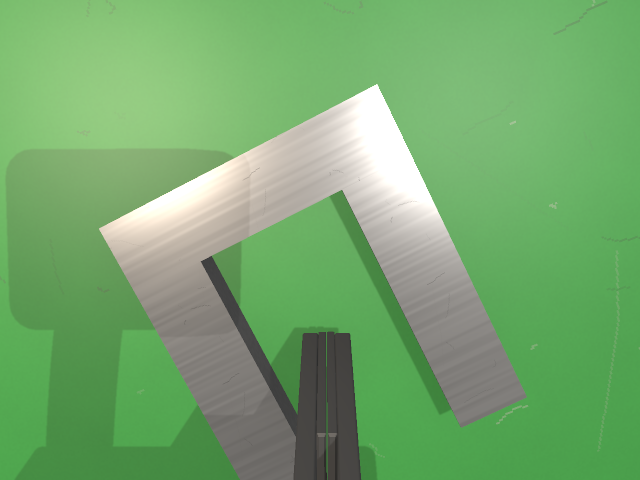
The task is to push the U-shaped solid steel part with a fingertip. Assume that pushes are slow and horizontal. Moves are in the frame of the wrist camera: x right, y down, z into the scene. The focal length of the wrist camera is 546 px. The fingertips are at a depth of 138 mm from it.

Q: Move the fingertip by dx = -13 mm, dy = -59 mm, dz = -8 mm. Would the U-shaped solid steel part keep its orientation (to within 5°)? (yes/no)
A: yes
